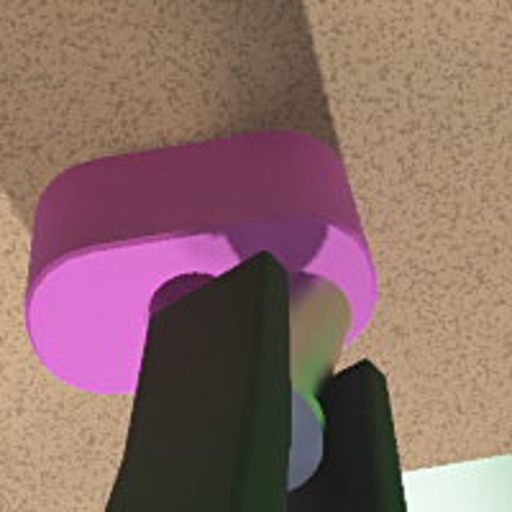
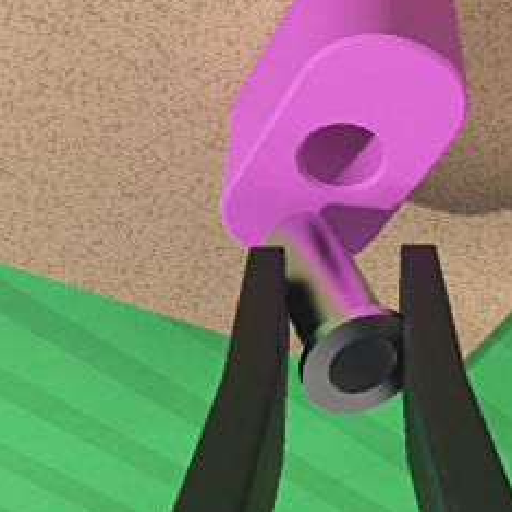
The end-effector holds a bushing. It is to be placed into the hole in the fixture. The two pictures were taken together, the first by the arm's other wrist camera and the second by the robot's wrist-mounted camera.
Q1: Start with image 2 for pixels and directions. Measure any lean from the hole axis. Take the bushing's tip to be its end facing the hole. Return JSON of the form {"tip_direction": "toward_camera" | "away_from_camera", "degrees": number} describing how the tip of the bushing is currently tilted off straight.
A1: {"tip_direction": "away_from_camera", "degrees": 12.1}
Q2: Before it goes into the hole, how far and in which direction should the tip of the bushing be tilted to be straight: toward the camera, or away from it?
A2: 12.1° toward the camera
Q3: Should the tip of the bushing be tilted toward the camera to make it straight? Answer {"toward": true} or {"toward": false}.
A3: {"toward": true}
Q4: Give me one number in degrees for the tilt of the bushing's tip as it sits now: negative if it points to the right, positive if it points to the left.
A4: +17.7°
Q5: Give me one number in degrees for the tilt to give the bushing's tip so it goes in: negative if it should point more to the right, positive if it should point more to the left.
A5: -17.7°
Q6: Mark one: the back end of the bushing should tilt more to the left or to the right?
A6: left
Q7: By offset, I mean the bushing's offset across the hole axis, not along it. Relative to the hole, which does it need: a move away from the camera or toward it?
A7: toward
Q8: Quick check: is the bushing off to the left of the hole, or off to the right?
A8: It's off to the left.
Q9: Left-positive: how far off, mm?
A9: 6.7 mm
